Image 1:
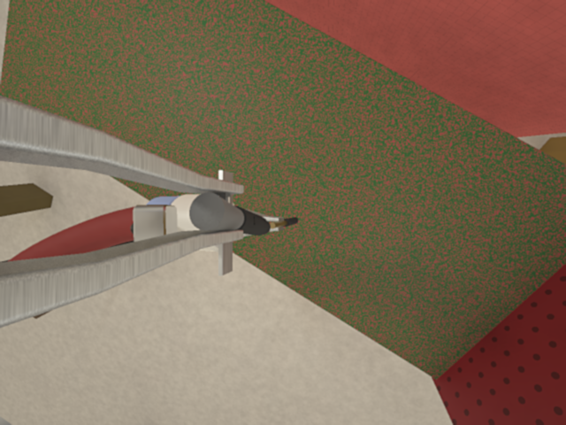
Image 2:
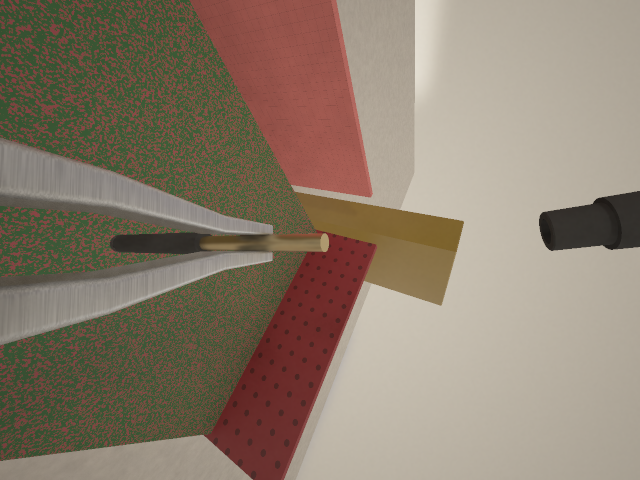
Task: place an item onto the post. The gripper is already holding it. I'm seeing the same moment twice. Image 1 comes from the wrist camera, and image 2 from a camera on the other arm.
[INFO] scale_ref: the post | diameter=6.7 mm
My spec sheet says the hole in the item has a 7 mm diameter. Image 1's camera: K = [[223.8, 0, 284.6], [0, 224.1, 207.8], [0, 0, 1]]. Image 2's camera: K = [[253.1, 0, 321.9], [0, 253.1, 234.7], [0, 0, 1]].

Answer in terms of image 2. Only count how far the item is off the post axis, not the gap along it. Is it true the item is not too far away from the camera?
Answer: No
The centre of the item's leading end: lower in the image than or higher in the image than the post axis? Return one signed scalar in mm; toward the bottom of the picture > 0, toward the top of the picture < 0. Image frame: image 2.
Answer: -3
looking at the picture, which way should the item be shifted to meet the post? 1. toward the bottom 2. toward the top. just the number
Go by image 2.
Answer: 1
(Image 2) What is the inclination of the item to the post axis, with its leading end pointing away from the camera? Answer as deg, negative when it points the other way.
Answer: -1
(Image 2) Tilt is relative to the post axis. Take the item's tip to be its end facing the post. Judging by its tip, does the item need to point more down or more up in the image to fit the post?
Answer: up
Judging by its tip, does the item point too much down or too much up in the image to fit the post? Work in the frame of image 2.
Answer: down
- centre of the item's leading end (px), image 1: [263, 227]
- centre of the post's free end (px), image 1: [272, 225]
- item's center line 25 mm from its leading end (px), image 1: [252, 224]
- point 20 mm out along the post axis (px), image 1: [266, 227]
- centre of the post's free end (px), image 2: [324, 242]
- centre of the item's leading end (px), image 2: [545, 231]
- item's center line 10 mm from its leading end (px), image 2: [594, 224]
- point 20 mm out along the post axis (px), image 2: [380, 242]
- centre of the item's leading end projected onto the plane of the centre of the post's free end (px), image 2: [337, 235]
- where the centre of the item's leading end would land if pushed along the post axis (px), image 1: [282, 223]
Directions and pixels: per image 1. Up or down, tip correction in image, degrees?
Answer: Up 8°
